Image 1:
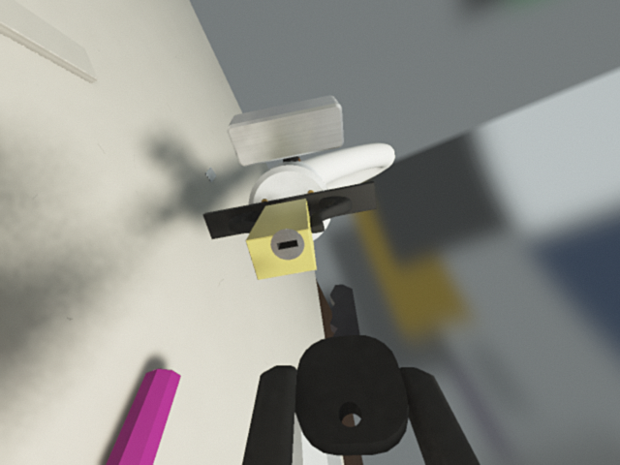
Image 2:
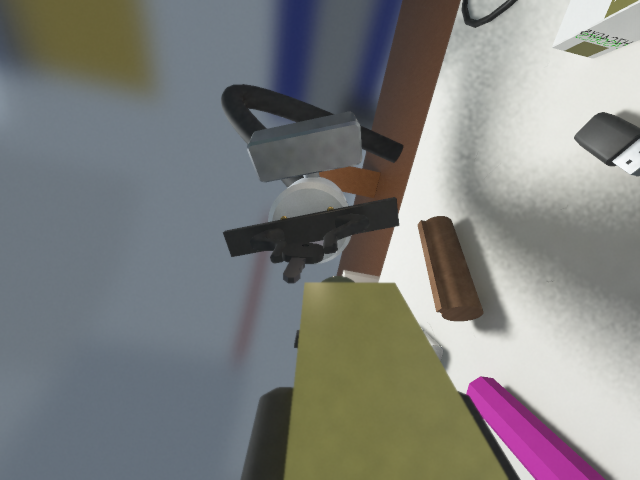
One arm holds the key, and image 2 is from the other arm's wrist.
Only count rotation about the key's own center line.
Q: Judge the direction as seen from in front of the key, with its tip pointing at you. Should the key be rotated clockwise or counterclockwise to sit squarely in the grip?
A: counterclockwise
